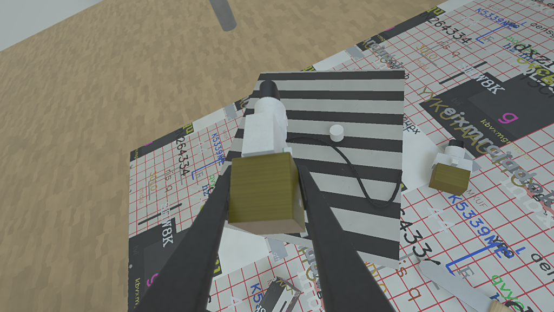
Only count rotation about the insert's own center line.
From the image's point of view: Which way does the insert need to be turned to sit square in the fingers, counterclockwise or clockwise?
clockwise
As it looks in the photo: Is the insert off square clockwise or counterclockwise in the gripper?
counterclockwise
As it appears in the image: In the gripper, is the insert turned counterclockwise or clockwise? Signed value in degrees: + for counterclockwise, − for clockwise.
16
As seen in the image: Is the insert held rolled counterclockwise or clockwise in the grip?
counterclockwise
